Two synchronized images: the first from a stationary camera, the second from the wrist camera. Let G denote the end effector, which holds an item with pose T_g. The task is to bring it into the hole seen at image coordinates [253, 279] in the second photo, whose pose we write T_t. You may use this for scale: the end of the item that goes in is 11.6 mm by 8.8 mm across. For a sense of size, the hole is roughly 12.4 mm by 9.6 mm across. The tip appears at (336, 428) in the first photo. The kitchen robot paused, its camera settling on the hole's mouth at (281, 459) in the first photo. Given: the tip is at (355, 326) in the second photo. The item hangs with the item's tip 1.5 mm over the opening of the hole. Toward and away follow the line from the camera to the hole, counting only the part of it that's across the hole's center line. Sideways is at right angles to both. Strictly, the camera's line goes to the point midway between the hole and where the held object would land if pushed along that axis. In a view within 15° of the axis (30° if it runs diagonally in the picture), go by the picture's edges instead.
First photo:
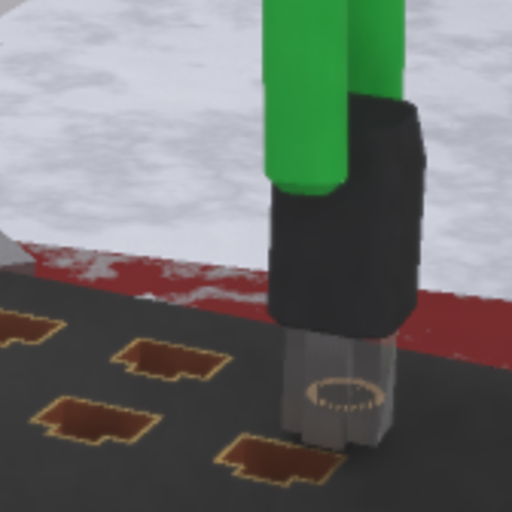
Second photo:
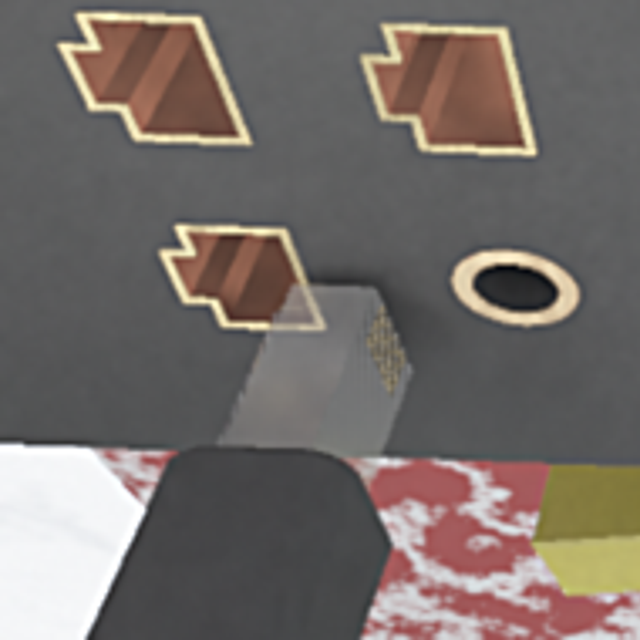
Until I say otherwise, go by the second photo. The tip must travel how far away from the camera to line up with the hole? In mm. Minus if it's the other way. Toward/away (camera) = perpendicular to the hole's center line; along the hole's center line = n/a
-0.2

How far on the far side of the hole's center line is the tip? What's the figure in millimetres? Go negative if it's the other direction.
0.2

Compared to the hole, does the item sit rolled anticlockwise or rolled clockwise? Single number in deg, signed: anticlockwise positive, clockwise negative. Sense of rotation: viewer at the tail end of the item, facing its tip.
3

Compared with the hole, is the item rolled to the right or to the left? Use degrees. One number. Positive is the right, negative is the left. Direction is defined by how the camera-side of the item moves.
-3

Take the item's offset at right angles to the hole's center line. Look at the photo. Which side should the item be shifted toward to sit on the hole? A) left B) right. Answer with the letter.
A

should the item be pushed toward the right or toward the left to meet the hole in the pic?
toward the left

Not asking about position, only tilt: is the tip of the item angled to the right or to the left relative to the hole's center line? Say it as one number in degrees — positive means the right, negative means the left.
1
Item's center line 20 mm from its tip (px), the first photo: (344, 272)
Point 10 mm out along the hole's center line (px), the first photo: (284, 380)
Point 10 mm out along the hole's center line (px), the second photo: (204, 390)
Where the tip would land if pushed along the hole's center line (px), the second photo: (361, 310)
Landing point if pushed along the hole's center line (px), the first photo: (336, 440)

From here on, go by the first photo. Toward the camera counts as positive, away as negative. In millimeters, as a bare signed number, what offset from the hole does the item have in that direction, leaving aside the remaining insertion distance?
-5.9

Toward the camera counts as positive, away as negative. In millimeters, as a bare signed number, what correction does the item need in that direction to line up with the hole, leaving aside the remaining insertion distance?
5.9
